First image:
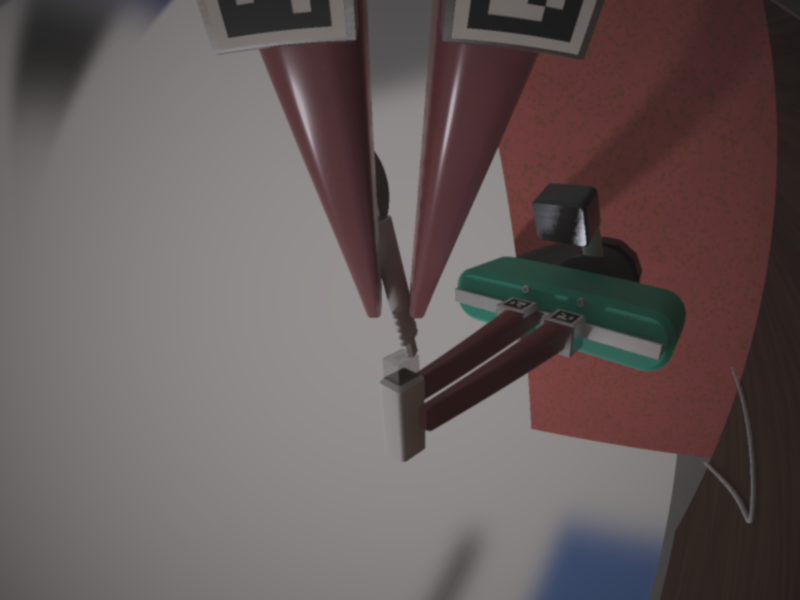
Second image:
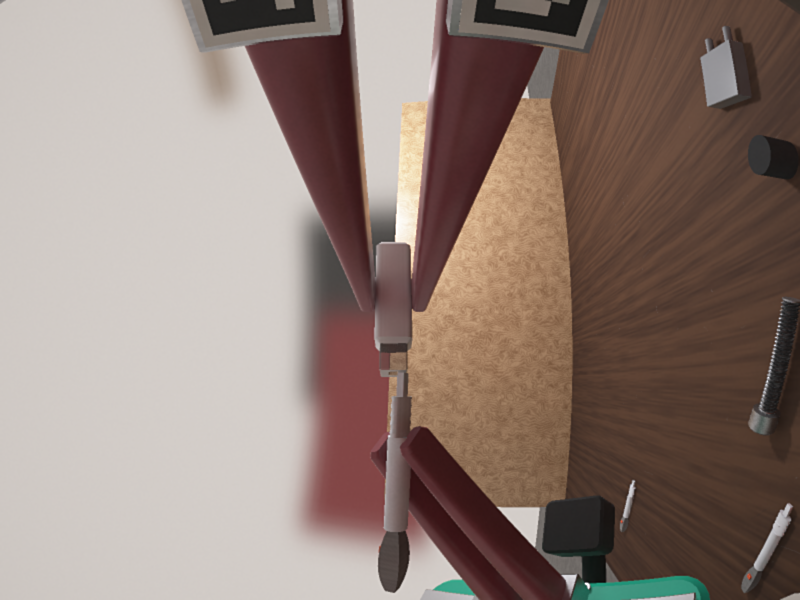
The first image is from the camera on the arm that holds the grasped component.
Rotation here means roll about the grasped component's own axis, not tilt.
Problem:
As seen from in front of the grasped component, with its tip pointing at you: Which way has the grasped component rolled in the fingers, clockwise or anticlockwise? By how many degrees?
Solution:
anticlockwise, 23.6 deg
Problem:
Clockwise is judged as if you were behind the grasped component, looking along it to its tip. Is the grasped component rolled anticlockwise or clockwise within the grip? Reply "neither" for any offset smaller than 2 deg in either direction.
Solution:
clockwise
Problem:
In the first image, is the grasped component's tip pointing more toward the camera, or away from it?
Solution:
away
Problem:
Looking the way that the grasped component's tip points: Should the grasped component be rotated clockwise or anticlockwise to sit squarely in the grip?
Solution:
anticlockwise
